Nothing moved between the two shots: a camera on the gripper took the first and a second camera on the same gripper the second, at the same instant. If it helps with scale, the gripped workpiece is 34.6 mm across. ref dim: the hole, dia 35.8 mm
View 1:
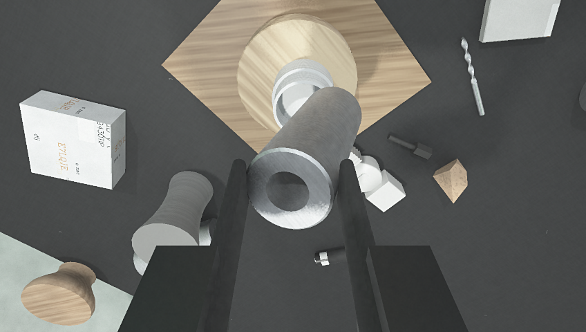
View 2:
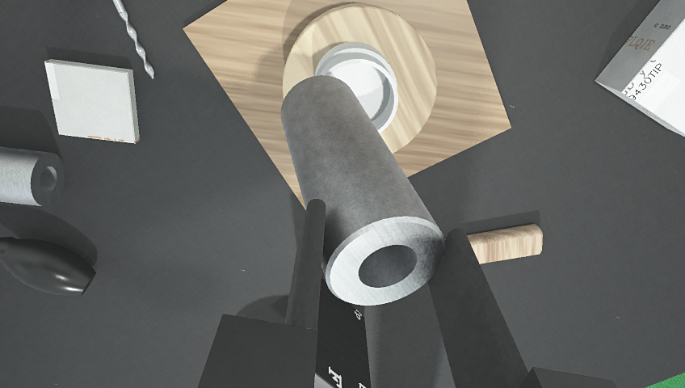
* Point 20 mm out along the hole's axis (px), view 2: (359, 114)
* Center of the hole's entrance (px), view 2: (356, 101)
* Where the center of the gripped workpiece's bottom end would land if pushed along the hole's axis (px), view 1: (330, 104)

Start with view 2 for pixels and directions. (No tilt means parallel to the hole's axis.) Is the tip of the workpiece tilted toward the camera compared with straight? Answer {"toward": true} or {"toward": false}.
{"toward": true}

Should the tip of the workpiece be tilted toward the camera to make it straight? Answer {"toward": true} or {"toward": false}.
{"toward": false}
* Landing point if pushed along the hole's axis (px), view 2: (320, 102)
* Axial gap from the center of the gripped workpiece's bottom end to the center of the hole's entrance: 16 mm

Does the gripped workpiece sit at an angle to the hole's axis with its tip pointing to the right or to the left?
Left

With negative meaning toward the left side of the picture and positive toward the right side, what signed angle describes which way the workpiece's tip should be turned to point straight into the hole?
+12°
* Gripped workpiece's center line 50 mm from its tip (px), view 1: (313, 148)
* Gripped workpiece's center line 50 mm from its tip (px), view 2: (348, 178)

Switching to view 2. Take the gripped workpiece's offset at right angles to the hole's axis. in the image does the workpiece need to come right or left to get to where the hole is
right

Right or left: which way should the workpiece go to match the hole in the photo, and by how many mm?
Right, 17 mm
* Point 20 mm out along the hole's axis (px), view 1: (303, 124)
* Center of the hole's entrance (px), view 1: (303, 110)
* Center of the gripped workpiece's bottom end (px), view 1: (332, 115)
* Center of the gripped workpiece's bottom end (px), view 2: (319, 113)

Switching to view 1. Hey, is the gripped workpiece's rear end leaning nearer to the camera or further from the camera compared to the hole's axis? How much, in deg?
Nearer, 8°

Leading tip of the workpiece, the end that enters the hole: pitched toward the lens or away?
Away
